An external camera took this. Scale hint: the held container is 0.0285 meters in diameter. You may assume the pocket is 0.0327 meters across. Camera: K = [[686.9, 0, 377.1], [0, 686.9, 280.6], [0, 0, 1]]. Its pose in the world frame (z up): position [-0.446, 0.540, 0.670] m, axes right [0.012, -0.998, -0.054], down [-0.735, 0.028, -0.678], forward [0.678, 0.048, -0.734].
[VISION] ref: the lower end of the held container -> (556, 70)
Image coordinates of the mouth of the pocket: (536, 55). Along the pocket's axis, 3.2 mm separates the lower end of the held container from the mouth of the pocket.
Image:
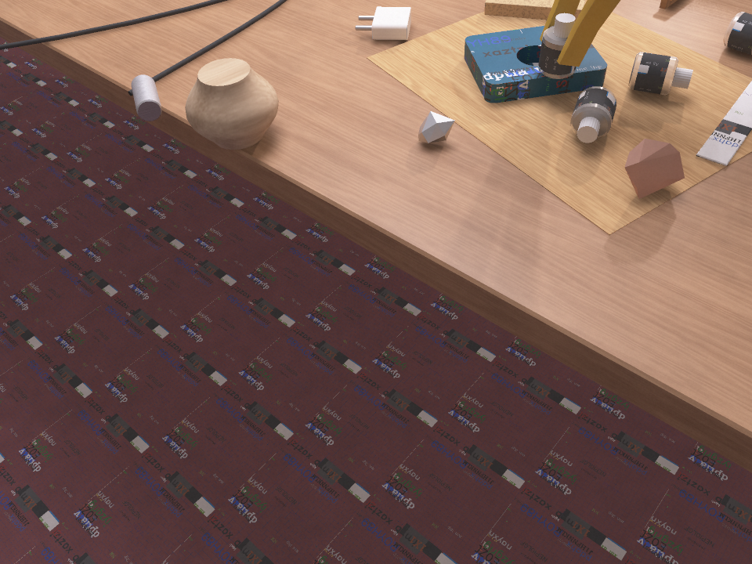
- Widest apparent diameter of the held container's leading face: 32 px
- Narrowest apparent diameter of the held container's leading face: 17 px
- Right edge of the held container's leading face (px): (572, 71)
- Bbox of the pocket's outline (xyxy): [516, 45, 557, 66]
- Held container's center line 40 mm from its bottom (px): (564, 21)
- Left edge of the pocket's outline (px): (516, 54)
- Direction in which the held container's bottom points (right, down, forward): [0.04, 0.67, 0.75]
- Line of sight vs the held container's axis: 59 degrees
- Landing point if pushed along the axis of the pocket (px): (555, 74)
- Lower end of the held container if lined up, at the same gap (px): (537, 52)
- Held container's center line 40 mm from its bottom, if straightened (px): (563, 21)
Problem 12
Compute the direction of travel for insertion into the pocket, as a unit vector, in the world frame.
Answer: [0.00, 0.00, -1.00]
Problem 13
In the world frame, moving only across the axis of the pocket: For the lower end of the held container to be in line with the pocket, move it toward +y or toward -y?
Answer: +y
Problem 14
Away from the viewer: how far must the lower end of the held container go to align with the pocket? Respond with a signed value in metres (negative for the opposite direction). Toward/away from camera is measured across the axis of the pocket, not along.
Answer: 0.026
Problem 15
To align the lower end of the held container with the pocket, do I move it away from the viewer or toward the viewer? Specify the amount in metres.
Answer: Away, 0.026 m
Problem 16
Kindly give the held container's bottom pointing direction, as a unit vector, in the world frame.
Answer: [0.02, 0.02, -1.00]
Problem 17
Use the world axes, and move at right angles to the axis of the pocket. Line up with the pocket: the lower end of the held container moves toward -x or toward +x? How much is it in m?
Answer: +x, 0.029 m
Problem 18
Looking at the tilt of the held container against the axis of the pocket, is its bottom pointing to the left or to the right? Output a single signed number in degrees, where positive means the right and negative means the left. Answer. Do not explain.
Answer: -1
